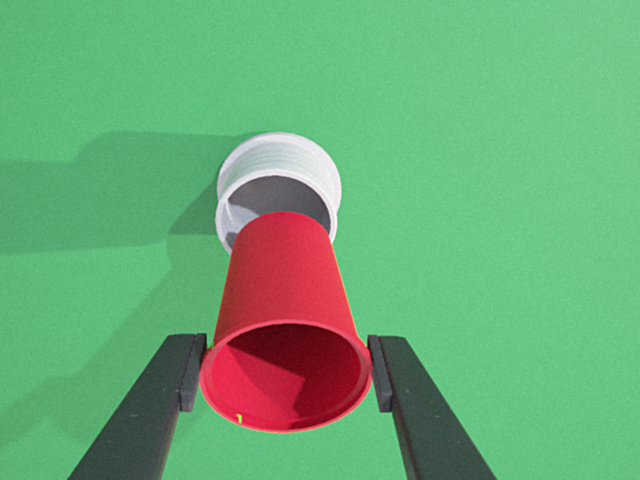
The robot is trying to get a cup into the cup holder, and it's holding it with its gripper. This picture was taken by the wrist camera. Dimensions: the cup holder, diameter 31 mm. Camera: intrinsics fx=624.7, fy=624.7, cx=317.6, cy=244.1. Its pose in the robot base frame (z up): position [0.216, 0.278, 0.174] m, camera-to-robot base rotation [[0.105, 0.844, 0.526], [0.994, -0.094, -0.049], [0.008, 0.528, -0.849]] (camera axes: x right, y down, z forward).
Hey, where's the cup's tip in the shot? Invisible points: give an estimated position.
(282, 252)

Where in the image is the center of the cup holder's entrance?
(276, 225)

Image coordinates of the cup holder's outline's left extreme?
(220, 220)

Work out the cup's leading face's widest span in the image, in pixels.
99

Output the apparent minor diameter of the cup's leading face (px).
77

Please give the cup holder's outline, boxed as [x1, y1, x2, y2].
[221, 175, 330, 270]

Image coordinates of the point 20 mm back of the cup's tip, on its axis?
(284, 300)

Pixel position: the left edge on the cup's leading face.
(232, 250)

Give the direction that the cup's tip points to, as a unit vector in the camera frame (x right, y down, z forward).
[-0.07, -0.62, 0.78]

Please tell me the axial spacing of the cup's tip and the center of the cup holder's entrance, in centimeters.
0.25

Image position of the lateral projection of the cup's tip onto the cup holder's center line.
(275, 229)

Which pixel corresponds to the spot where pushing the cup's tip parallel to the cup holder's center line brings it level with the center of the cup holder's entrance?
(282, 247)

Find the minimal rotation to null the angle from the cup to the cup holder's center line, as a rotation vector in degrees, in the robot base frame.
[3, -7, 0]

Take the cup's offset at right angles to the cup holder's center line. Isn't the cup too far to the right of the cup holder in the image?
Yes

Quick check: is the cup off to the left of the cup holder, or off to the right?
It's off to the right.

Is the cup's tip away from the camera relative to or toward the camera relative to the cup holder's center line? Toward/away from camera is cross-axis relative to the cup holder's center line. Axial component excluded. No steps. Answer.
away

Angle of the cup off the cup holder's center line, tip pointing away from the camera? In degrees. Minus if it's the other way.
-6

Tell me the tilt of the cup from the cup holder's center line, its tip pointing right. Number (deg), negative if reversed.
-4

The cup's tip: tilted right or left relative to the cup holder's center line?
left

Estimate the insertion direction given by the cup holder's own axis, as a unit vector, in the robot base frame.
[0.00, 0.00, -1.00]

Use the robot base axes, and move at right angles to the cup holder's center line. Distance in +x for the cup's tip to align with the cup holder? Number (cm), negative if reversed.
-0.76
